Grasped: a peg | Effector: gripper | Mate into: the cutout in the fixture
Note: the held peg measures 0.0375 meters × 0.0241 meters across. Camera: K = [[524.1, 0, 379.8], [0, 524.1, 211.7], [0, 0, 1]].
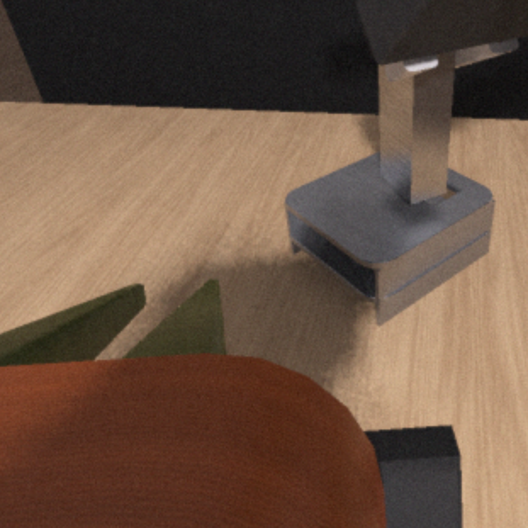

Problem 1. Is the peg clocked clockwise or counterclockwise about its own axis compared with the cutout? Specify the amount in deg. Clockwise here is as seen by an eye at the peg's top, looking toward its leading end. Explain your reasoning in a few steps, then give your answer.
Across its leading end, its midline runs from [396, 190] to [427, 180]
Matched to the cutout, that would run from [399, 192] to [424, 179]
So it's rolled about 14° clockwise
Answer: clockwise, 14 deg
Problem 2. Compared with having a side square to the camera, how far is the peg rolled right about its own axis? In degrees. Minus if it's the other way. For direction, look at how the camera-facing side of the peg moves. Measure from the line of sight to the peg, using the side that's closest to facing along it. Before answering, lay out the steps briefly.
Across its leading end, its midline runs from [396, 190] to [427, 180]
Square to the camera, that would run from [394, 185] to [430, 185]
So it's rolled about 31° right
Answer: 31
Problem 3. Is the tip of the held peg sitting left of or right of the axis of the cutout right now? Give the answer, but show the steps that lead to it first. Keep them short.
Leading end at [412, 185], cutout at [425, 185]
Gap along the axis ≈ 7.8 mm
Pushed straight in, it lands at [412, 196]
Its miss has a component of 13.4 px left
Scale that way ≈ 1.6 px/mm
Offset = 13.4 / 1.6 = 8.4 mm
Answer: left
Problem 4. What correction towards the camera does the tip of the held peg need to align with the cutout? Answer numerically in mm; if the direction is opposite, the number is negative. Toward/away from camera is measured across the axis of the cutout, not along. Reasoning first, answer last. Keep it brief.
Leading end at [412, 185], cutout at [425, 185]
Gap along the axis ≈ 7.8 mm
Pushed straight in, it lands at [412, 196]
Its miss has a component of 11.3 px closer to the camera
Scale that way ≈ 0.86 px/mm
Offset = 11.3 / 0.86 = 13.1 mm
Answer: -13.1
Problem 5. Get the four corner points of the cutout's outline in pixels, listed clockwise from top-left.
[391, 180], [418, 167], [461, 190], [434, 205]
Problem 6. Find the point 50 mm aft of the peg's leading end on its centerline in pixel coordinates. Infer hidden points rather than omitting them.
[414, 109]
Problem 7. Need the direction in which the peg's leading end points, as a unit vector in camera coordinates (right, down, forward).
[0.02, 0.82, 0.58]
